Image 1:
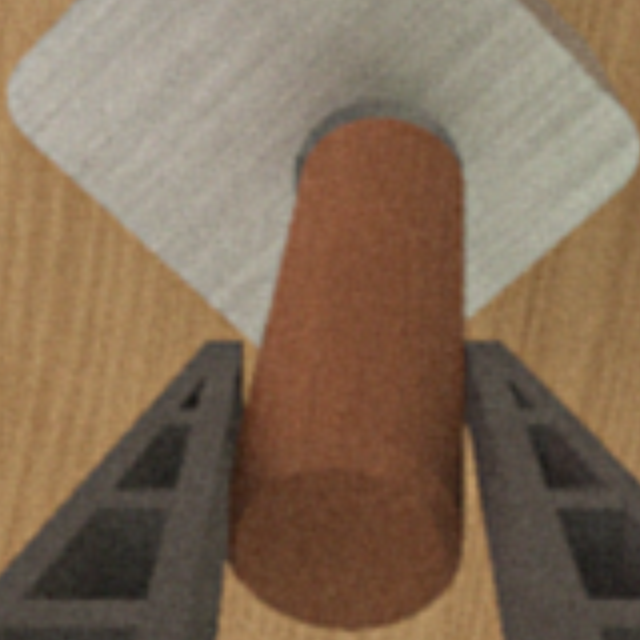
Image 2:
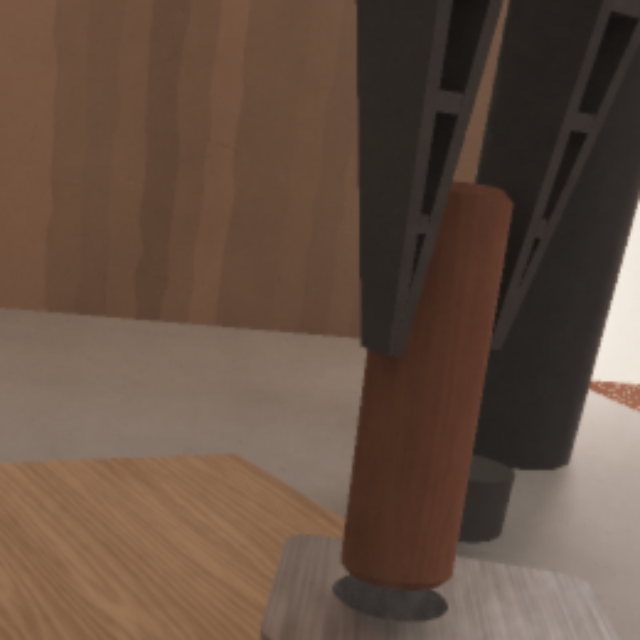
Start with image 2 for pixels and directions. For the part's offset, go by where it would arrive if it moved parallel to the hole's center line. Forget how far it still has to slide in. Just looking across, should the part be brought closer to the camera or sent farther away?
farther away
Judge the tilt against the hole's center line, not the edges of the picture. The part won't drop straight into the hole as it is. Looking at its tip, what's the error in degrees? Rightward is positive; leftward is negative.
+3°
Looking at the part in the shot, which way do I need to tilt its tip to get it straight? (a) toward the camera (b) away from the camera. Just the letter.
b
